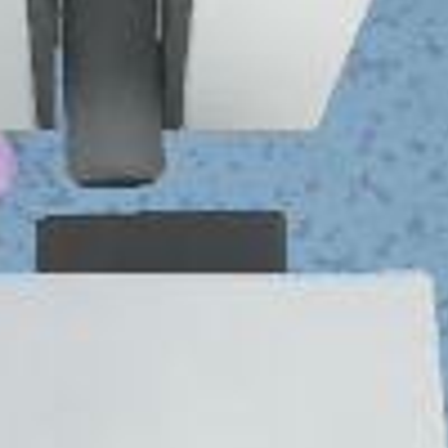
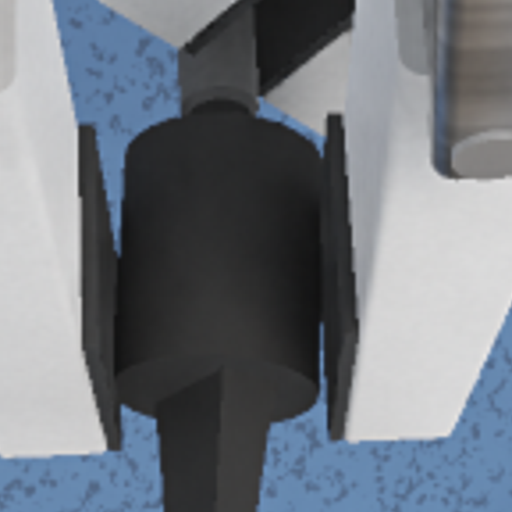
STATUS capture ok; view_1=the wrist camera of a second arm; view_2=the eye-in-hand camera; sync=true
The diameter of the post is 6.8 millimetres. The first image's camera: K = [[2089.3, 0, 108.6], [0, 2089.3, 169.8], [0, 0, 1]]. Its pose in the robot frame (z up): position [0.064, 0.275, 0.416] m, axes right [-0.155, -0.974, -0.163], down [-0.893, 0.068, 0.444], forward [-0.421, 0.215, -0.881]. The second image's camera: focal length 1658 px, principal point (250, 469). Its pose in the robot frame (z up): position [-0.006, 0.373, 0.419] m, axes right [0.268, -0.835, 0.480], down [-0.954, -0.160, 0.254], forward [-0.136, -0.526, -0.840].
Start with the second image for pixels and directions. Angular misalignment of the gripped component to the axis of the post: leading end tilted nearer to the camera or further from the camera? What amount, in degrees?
nearer, 3°
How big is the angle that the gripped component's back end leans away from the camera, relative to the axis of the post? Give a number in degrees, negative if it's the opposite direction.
3
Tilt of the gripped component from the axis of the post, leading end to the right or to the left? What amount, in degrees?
right, 5°
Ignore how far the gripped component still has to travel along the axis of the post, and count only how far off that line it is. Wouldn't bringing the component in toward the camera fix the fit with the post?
Yes
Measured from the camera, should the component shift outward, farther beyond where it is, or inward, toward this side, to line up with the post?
Inward
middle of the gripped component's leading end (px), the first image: (160, 214)
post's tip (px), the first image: (115, 183)
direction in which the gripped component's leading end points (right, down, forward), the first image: [-0.02, -1.00, 0.05]
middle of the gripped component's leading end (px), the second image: (224, 161)
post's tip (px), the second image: (219, 116)
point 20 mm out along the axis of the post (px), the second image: (230, 329)
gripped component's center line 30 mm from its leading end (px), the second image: (210, 493)
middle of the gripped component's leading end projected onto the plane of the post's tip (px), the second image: (223, 142)
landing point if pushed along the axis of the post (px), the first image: (159, 186)
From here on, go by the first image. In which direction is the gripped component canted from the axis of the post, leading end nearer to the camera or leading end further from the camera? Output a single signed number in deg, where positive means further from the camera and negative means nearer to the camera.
-6
